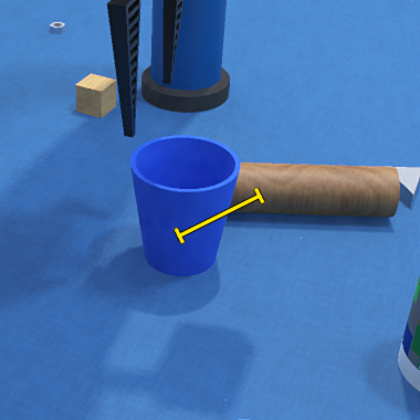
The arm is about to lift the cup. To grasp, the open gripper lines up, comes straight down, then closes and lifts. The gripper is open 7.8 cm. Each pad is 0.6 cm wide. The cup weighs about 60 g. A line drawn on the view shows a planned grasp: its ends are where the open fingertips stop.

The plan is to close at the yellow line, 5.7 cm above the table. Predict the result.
It slips out as the fingers close.
